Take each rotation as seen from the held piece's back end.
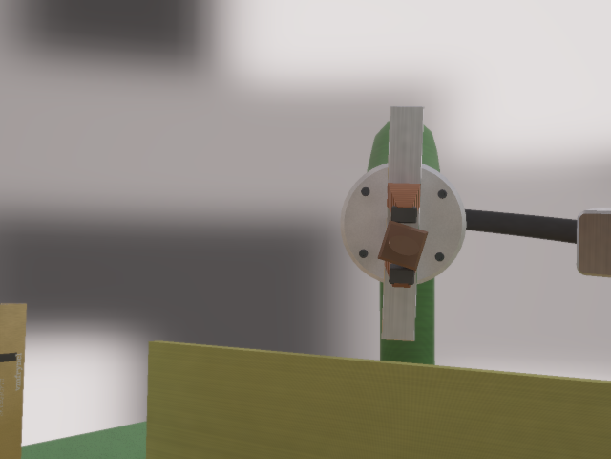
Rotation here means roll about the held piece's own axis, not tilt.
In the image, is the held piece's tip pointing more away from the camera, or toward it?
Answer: Toward
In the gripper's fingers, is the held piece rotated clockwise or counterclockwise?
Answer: Counterclockwise
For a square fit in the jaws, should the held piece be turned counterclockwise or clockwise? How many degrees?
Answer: 15° clockwise
